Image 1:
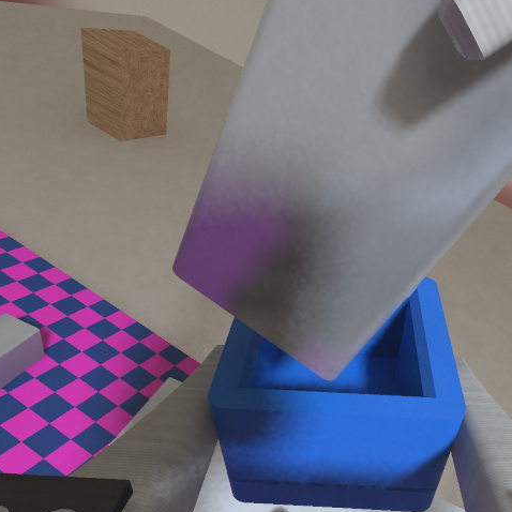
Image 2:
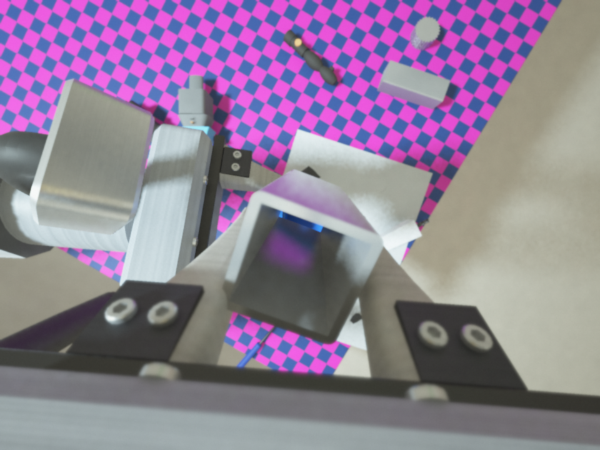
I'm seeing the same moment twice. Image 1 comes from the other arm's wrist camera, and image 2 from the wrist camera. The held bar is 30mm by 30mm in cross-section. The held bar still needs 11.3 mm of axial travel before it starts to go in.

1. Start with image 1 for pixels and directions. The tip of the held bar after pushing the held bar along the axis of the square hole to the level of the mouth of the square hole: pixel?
(291, 335)
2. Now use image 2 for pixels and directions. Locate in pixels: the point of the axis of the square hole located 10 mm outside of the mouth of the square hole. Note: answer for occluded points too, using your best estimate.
(310, 220)
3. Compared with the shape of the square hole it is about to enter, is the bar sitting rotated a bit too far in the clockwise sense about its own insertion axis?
Yes
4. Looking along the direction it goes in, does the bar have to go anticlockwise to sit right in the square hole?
Yes
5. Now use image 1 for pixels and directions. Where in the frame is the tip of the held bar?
(289, 286)
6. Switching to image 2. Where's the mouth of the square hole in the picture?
(310, 225)
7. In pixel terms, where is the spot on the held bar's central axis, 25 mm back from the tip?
(306, 213)
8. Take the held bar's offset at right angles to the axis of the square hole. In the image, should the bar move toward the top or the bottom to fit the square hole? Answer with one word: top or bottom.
bottom
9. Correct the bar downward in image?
Yes
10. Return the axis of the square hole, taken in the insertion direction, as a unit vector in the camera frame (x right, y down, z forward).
[0.00, 0.22, 0.97]
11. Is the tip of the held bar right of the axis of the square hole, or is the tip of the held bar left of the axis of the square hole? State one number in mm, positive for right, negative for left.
-1.7
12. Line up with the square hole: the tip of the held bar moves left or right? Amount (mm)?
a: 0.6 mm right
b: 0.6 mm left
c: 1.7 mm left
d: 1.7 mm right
d
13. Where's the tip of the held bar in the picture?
(307, 203)
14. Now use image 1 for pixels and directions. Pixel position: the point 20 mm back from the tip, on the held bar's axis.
(348, 189)
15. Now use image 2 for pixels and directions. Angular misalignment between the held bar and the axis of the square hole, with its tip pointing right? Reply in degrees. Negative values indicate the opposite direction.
3.5
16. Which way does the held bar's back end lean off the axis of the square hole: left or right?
Left
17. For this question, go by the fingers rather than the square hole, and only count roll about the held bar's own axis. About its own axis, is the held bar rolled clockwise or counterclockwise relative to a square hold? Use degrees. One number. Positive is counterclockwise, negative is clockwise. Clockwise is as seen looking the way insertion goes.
-16.6
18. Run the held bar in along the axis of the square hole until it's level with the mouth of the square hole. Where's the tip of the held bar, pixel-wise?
(307, 209)
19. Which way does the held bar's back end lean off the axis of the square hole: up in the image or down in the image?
Down
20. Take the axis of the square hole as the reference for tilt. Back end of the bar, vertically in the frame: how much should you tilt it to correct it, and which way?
28.3°, up
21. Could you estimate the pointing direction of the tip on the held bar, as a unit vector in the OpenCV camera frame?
[0.06, -0.27, 0.96]
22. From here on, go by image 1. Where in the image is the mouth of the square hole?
(339, 330)
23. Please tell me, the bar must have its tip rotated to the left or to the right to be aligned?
To the right.
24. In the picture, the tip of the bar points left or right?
left
